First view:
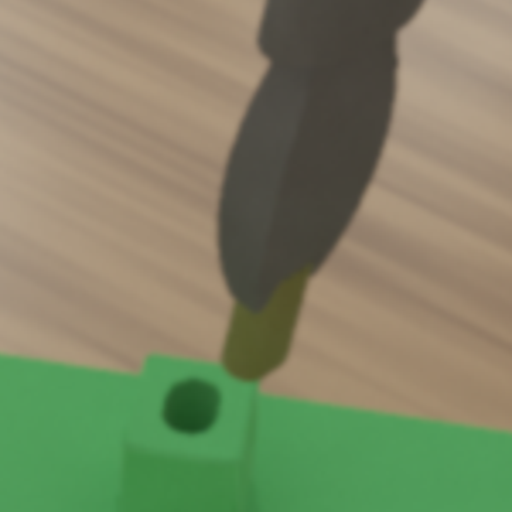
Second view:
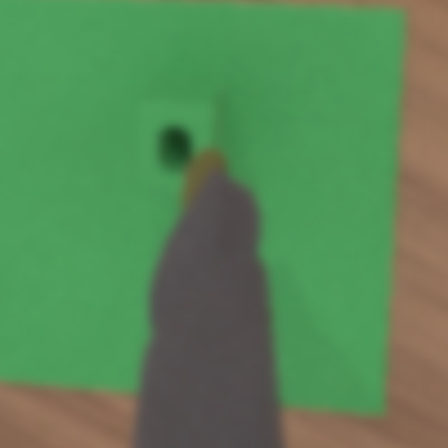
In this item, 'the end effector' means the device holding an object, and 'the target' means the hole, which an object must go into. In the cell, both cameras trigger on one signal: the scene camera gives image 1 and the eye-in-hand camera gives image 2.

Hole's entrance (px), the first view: (192, 405)
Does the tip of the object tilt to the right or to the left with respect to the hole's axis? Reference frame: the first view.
Left
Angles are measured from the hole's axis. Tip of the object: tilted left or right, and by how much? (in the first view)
Left by 7.2°
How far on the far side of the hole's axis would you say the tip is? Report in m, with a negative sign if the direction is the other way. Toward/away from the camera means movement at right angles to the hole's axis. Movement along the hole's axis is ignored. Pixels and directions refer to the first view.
0.000
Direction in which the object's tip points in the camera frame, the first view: [-0.19, 0.70, 0.68]
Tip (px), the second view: (205, 170)
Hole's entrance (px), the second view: (174, 150)
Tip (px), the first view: (253, 358)
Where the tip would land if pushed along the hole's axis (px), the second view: (211, 152)
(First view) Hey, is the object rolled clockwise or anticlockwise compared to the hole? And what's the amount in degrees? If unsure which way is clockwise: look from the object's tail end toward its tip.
31.5° clockwise
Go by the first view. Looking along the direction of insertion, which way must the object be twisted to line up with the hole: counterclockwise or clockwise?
counterclockwise
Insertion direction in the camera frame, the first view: [-0.07, 0.74, 0.67]
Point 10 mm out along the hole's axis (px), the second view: (161, 180)
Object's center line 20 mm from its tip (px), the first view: (299, 182)
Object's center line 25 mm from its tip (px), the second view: (204, 266)
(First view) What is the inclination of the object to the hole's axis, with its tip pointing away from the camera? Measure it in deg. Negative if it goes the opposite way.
+1.4
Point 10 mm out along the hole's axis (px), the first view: (197, 318)
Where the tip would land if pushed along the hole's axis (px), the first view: (249, 413)
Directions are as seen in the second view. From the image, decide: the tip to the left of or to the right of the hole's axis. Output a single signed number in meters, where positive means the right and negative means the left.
+0.005
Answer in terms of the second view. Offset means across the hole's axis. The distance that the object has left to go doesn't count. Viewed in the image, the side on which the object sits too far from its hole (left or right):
Right
